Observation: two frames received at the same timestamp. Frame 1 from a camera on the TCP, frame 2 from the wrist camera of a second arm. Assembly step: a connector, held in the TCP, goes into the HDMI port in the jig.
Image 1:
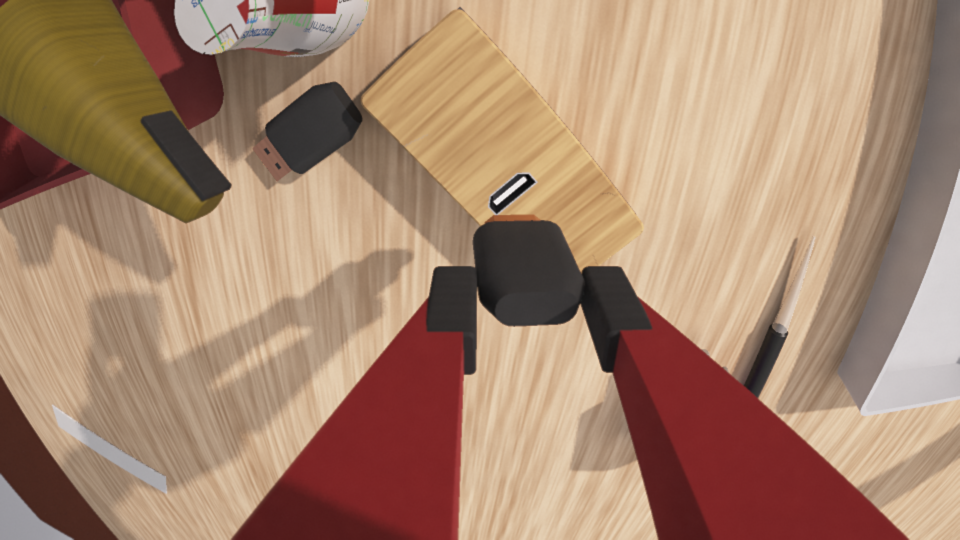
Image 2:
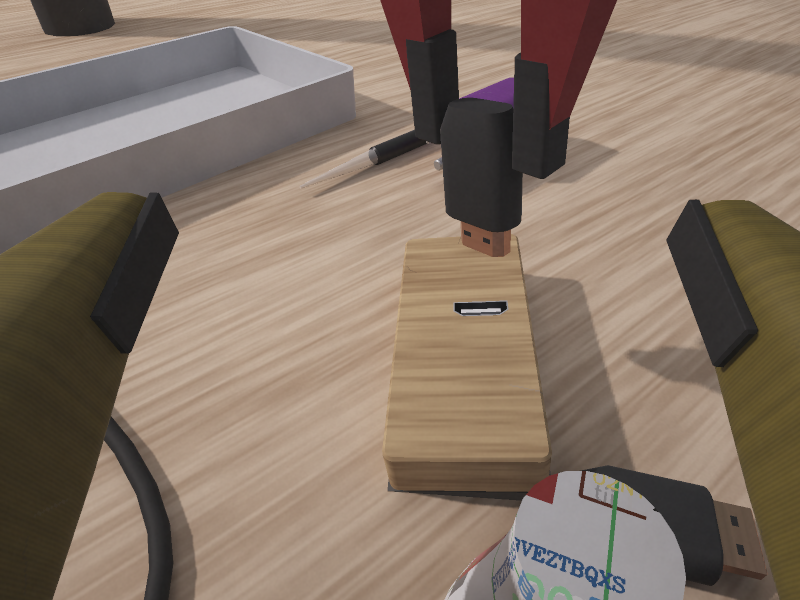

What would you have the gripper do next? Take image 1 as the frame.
Swing the connector's back end 3 degrees left and 4 degrees closer to the camera, pivoting on its tip. Turn it 42 degrees counterclockwise, as seen from its back end. Move the connector 0.06 cm right and 0.09 cm closer to the camera. Then slide it straight in.
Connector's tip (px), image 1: (513, 222)
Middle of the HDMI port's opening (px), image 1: (510, 191)
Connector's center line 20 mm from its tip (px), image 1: (524, 264)
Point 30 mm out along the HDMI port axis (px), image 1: (517, 233)
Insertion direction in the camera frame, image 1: [0.00, -0.46, 0.89]
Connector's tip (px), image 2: (483, 247)
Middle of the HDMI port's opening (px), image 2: (480, 308)
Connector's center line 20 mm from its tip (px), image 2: (481, 175)
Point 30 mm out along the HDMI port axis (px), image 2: (478, 219)
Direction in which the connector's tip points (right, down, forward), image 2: [0.11, 0.80, 0.59]
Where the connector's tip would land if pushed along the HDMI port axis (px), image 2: (484, 307)
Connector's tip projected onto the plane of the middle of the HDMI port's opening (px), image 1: (508, 195)
